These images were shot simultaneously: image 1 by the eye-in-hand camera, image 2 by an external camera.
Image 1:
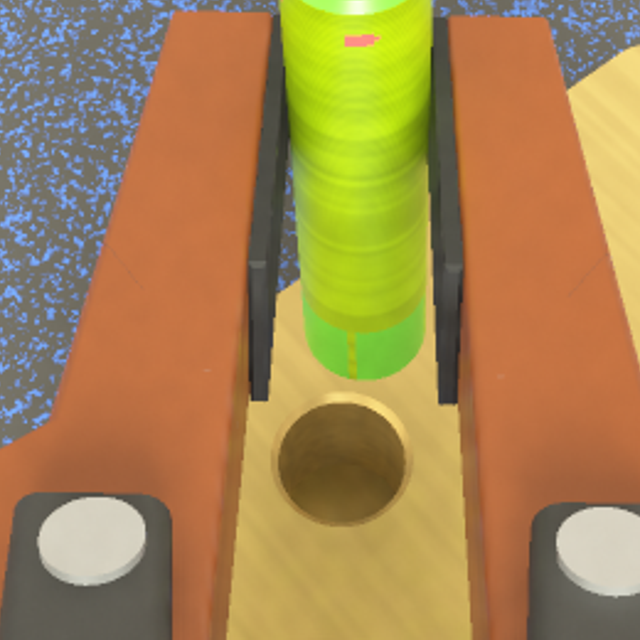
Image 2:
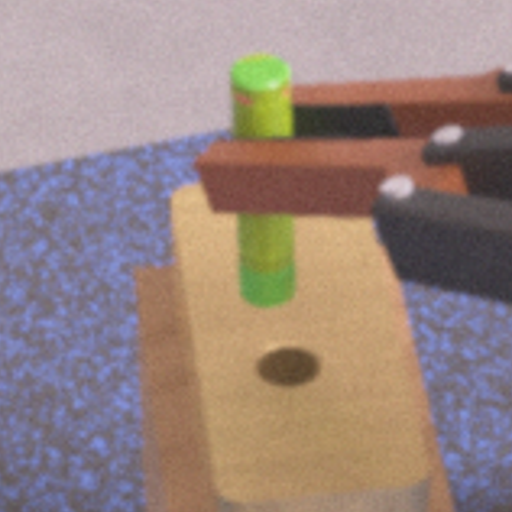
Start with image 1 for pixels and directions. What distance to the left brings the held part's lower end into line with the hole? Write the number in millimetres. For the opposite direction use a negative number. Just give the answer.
2
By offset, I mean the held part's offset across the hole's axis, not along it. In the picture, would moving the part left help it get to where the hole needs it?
Yes
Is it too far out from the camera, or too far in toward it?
Too far out from the camera, 5 mm.
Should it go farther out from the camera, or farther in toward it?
Farther in toward the camera, 5 mm.
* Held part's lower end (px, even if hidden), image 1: [365, 329]
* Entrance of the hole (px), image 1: [341, 457]
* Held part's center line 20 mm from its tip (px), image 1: [361, 189]
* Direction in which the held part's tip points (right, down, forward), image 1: [0.02, 0.67, 0.74]
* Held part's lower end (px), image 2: [267, 291]
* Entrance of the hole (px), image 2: [288, 363]
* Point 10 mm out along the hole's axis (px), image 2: [287, 317]
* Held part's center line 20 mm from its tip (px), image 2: [264, 198]
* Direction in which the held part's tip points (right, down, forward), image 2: [0.03, 0.84, 0.54]
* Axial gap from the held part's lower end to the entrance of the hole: 12 mm
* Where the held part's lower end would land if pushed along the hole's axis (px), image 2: [269, 347]
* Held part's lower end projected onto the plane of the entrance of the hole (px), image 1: [364, 400]
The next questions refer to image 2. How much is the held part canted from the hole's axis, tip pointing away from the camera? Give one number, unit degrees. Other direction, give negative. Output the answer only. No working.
1
